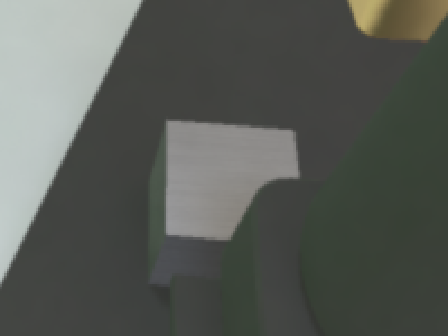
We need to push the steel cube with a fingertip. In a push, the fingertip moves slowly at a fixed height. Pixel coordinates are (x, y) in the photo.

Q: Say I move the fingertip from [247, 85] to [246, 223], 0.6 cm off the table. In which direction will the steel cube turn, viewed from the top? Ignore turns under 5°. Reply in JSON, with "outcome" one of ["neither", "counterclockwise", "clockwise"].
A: {"outcome": "clockwise"}
